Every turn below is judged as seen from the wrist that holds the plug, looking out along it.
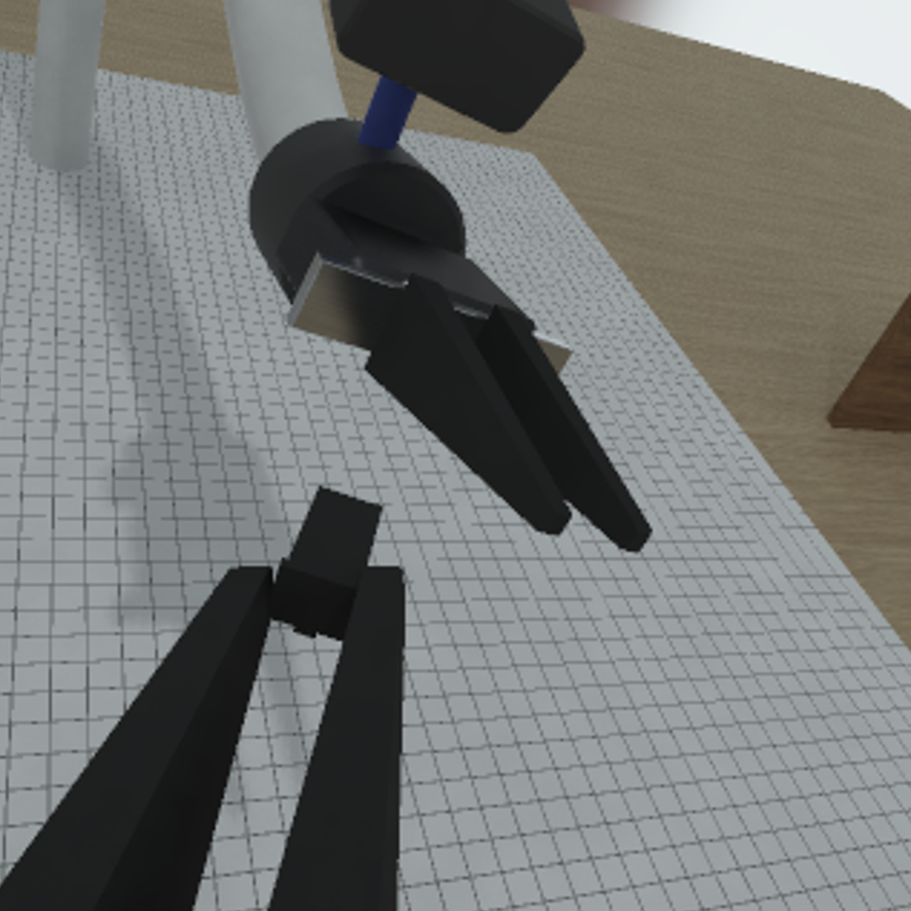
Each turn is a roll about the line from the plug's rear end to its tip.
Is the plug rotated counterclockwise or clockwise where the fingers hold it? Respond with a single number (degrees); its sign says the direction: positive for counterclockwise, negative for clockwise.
-19.6
